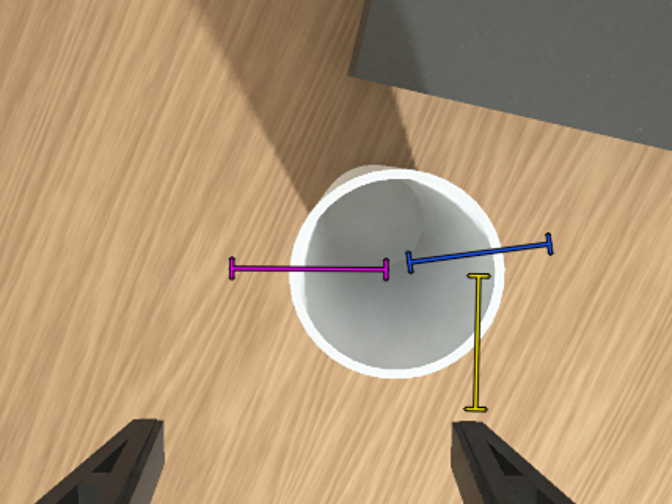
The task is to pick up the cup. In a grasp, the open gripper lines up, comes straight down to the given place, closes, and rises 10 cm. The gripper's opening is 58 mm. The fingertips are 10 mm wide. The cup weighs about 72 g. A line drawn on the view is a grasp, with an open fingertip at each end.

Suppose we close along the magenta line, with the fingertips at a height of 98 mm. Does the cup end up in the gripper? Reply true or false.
false
